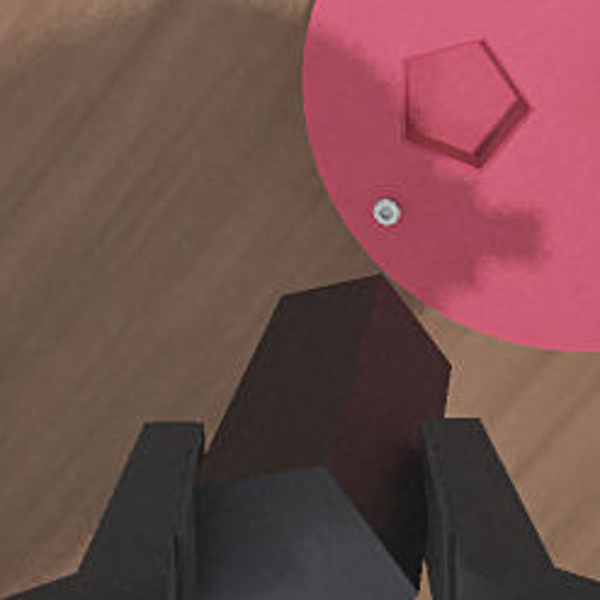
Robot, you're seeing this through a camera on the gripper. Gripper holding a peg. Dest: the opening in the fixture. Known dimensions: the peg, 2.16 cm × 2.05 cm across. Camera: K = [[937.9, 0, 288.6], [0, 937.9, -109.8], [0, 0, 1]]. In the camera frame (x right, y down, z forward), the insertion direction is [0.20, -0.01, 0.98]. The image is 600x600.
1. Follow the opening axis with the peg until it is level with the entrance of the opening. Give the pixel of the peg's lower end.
(395, 207)

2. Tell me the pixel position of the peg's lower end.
(357, 354)

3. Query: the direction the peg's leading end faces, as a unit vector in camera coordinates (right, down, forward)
[0.25, -0.13, 0.96]

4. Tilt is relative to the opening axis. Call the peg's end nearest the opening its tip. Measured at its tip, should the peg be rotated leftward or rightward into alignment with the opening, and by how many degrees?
Leftward, 2°

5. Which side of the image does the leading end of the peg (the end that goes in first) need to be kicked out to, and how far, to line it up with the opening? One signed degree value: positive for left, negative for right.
2°

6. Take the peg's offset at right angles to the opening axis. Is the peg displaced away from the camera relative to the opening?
Yes

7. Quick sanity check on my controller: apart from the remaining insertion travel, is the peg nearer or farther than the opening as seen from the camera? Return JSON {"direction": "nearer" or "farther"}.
{"direction": "farther"}

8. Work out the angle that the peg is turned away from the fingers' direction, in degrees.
16

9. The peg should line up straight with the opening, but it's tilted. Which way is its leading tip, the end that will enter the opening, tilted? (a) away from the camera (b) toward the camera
b

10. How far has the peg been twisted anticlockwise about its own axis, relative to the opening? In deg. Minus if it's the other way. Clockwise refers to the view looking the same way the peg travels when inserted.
+2

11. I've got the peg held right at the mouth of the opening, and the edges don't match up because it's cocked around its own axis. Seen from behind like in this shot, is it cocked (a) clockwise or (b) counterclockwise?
b

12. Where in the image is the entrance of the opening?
(460, 104)

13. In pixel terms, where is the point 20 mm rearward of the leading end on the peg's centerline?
(320, 474)

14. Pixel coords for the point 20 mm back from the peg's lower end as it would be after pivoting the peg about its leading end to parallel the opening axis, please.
(331, 452)
